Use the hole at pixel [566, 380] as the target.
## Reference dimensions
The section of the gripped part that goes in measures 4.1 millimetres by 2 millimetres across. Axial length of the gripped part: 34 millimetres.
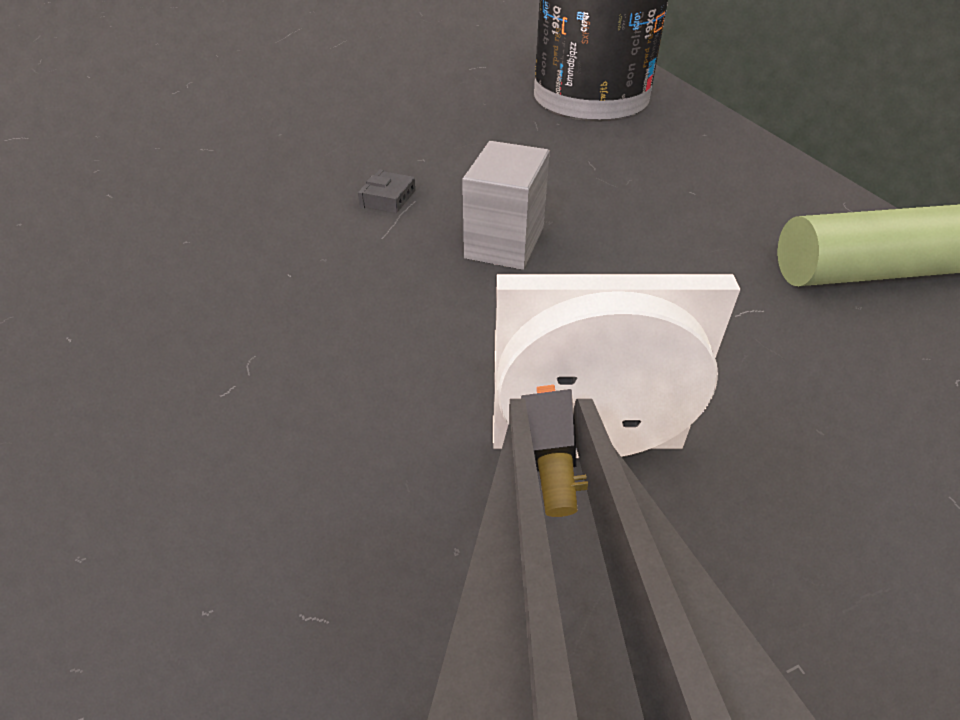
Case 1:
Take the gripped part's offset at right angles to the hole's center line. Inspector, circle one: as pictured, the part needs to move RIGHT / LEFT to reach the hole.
Right
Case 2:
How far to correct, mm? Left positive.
-5 mm
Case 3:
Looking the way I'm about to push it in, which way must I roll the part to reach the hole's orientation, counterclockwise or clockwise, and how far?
Clockwise, 9.9°.
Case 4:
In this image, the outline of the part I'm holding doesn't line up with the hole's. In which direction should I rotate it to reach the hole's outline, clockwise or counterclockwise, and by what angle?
Clockwise, 9.9°.
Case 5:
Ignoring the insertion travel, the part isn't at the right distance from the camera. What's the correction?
Move it farther from the camera.
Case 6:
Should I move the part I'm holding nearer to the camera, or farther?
I should move it farther.
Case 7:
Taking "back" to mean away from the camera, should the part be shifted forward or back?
back
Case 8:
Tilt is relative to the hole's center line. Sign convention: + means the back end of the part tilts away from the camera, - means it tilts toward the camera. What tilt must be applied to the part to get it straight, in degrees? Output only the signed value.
+7.2
